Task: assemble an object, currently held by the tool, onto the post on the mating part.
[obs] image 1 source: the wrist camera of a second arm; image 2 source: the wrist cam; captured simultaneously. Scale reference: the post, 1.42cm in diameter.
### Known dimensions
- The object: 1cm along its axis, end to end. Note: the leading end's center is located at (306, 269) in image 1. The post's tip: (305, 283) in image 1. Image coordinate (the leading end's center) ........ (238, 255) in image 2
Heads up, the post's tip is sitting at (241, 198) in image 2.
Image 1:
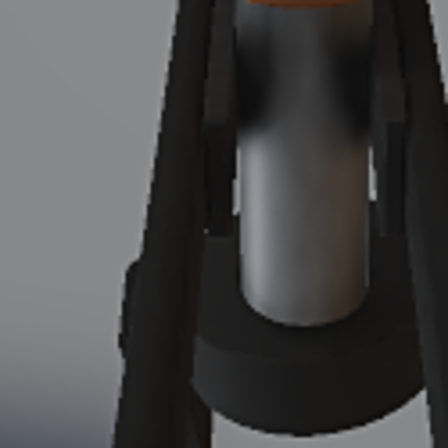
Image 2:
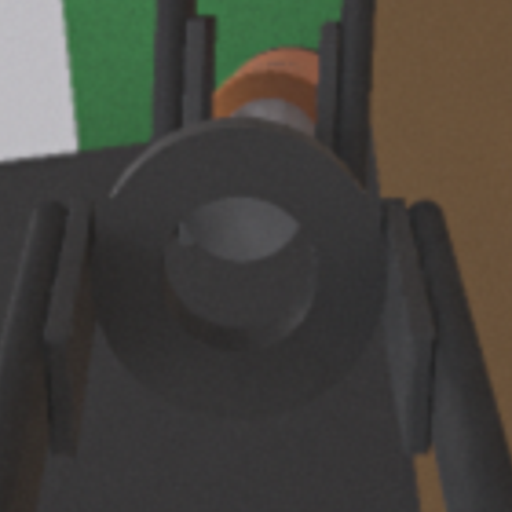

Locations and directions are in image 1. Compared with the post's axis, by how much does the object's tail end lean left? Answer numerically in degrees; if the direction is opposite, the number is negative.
-6
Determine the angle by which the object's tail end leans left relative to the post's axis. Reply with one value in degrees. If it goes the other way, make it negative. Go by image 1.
-6
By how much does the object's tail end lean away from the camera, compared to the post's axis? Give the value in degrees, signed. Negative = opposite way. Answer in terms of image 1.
0
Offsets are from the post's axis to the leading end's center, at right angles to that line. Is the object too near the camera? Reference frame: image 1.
No
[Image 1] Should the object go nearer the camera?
Yes
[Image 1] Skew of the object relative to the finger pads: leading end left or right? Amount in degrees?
0 degrees
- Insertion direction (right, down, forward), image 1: [-0.01, -0.93, -0.37]
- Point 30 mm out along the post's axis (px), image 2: (209, 252)
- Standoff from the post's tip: 2.6 mm
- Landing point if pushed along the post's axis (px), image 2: (240, 250)
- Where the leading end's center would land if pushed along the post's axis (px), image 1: (306, 251)
